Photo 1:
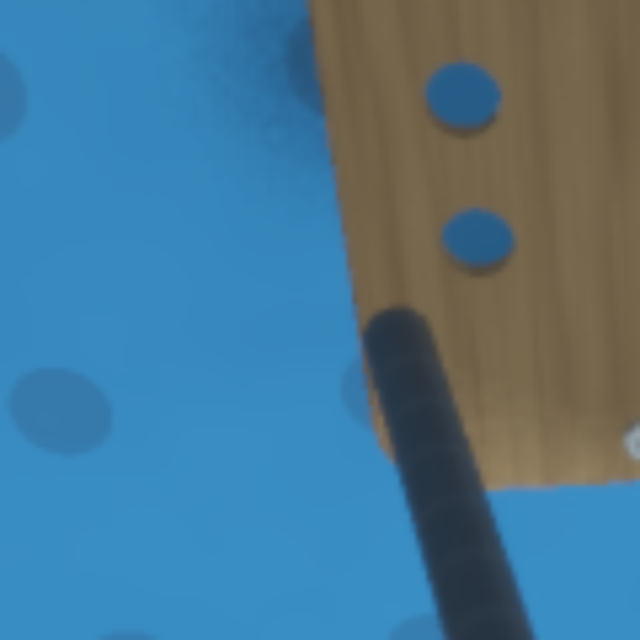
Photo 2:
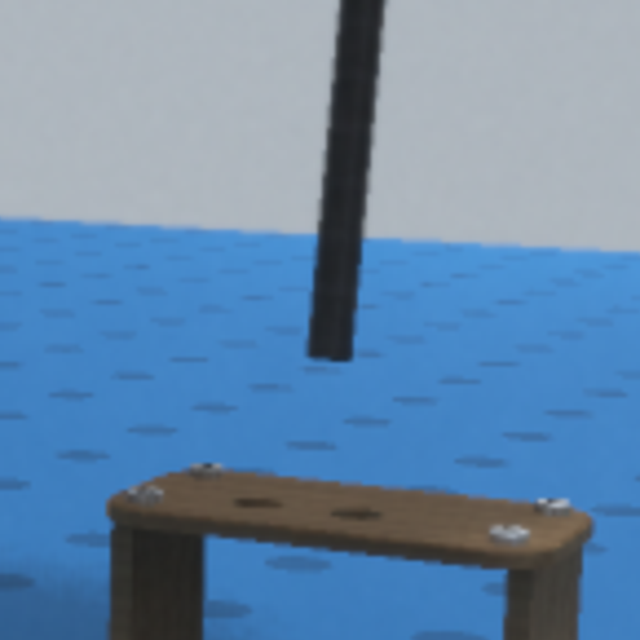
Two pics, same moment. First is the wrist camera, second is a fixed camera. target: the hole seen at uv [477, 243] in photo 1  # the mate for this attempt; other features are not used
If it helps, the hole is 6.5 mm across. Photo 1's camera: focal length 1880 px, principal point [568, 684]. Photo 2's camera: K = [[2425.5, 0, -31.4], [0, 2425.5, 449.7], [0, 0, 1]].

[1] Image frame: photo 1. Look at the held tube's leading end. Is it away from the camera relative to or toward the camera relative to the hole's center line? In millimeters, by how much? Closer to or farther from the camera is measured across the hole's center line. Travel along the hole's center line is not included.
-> Toward, 1.3 mm
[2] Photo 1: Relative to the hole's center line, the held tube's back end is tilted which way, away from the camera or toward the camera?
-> Toward
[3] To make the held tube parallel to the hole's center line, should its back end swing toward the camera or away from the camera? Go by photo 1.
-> Away
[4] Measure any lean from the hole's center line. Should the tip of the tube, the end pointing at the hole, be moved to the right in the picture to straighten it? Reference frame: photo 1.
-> Yes
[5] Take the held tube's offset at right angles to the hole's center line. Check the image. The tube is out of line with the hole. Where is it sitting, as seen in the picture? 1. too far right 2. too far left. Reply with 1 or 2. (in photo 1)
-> 2
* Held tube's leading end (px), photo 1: [396, 338]
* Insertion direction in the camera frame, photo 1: [0.00, -0.65, 0.76]
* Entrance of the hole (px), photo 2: [356, 514]
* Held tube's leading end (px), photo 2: [328, 359]
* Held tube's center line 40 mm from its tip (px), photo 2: [359, 28]
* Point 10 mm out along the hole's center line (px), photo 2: [359, 434]
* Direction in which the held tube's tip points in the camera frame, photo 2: [-0.10, 0.99, -0.03]
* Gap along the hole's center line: 19.7 mm
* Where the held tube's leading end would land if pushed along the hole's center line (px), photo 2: [322, 519]
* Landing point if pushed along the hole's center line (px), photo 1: [412, 220]
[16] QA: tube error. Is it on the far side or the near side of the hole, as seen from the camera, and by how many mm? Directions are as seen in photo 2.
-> Near side, 4.3 mm
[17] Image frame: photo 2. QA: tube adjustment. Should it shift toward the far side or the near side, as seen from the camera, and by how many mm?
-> Far side, 4.3 mm
